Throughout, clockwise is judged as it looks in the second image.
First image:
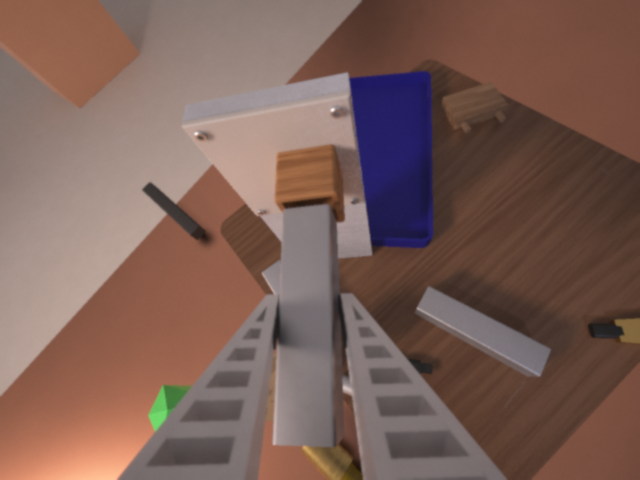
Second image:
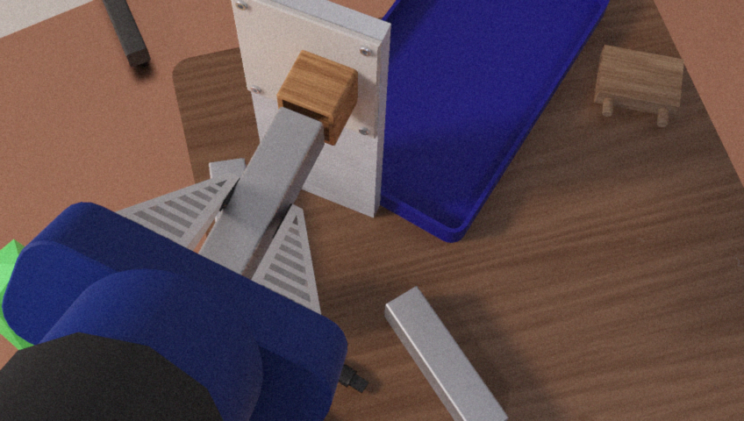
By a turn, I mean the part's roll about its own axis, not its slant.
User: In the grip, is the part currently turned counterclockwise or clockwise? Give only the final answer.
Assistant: Counterclockwise
